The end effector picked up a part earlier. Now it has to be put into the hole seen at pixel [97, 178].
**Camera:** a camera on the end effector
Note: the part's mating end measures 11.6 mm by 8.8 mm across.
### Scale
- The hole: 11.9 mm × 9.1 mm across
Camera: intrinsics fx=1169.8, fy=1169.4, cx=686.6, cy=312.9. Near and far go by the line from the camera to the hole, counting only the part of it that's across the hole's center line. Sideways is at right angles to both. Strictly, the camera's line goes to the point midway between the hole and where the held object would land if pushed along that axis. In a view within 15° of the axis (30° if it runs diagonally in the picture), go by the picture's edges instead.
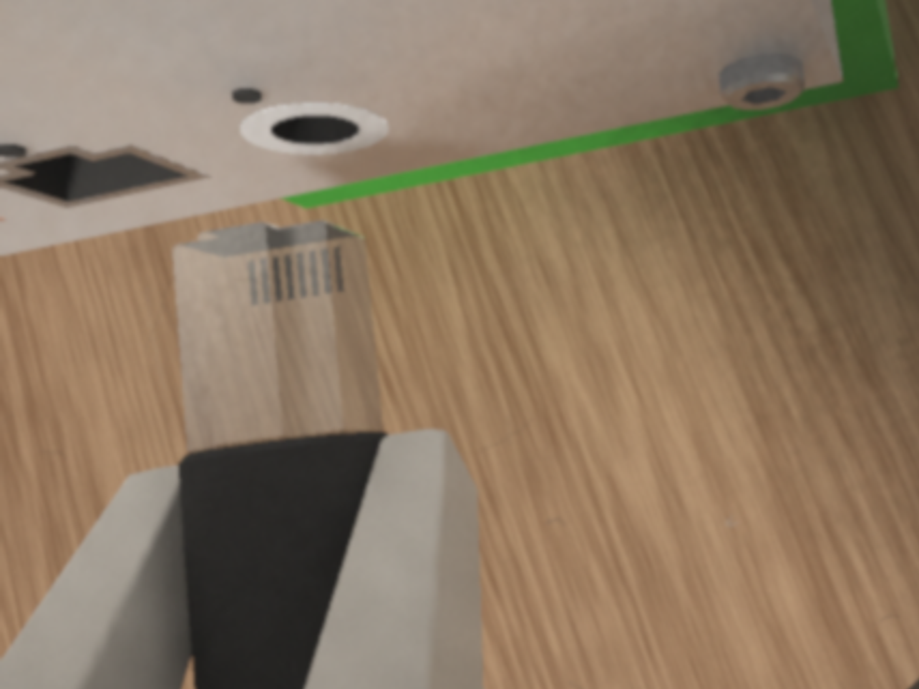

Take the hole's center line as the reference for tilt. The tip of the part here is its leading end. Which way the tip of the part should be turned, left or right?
It should be turned to the right.
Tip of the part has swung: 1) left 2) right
1
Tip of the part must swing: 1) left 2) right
2
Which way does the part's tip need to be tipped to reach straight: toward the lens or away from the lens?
Away from the lens, by 3°.
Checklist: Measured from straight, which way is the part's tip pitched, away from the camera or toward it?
The tip is pitched 3° toward the camera.
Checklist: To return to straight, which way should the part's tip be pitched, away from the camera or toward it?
The tip should be pitched 3° away from the camera.
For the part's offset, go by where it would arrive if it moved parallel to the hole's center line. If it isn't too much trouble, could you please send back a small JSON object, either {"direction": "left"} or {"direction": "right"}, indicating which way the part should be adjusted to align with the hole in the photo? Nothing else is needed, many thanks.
{"direction": "left"}
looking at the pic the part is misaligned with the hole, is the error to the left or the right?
to the right
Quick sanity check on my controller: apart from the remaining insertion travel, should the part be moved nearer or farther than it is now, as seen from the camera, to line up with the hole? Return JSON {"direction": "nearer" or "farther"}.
{"direction": "farther"}
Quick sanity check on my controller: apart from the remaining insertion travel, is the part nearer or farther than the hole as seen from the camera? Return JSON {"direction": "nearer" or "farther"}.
{"direction": "nearer"}
